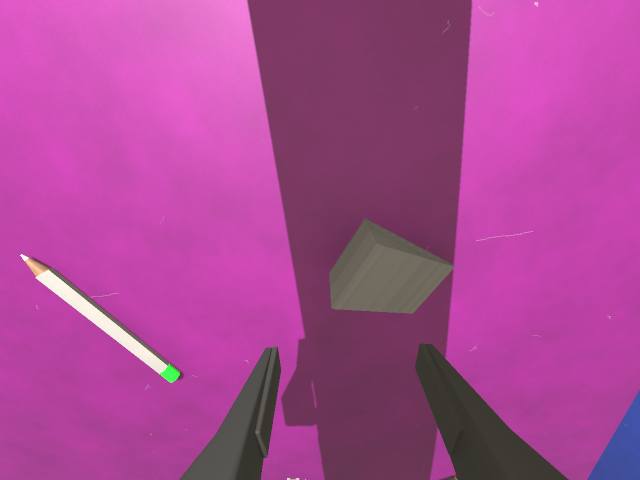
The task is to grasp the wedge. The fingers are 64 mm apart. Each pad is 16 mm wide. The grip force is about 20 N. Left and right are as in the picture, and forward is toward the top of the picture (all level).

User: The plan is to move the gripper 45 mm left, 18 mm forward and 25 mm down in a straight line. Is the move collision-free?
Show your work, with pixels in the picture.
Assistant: Path of the gripper's tip: (348, 356) to (259, 292)
Height above the table: 67 mm to 42 mm
Nothing is in the way.
Answer: Yes.
